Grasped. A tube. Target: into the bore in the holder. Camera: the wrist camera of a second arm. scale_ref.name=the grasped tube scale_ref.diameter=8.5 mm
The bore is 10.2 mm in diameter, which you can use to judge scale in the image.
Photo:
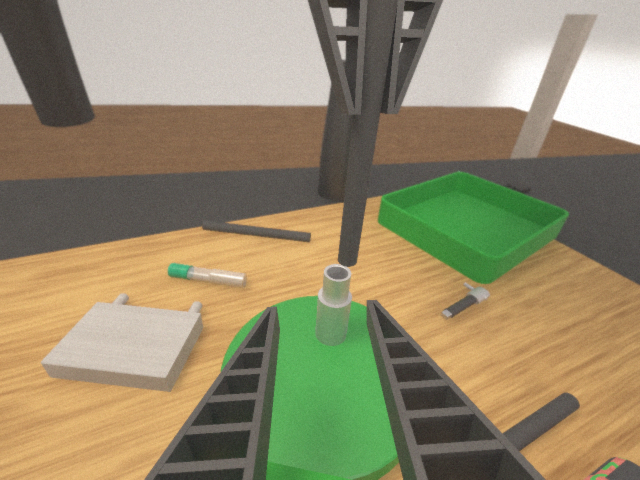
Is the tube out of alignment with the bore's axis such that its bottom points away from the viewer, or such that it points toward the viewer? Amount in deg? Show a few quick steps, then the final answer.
Bottom at [347, 260]
50 mm back along its center line: [361, 149]
If it were straight, that would be at [362, 146]
The difference has a component of 3.4 px toward the viewer
At about 0.88 px/mm, that's 3.4 / 0.88 = 3.9 mm
Its rear end leans asin(3.9 / 50) = 4° that way, so its bottom points away from the viewer
Answer: 4° away
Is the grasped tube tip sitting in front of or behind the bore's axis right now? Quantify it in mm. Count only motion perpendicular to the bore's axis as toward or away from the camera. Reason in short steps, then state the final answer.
Bottom at [347, 260], bore at [337, 272]
Gap along the axis ≈ 14.9 mm
Pushed straight in, it lands at [344, 286]
Its miss has a component of 12.9 px toward the viewer
Scale that way ≈ 1.36 px/mm
Offset = 12.9 / 1.36 = 9.5 mm
Answer: 9.5 mm in front
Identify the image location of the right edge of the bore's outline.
[348, 273]
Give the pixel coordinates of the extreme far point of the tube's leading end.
[347, 254]
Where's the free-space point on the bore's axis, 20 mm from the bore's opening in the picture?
[341, 237]
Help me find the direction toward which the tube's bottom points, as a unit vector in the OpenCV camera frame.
[-0.05, 0.79, 0.61]
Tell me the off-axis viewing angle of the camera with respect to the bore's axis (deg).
51
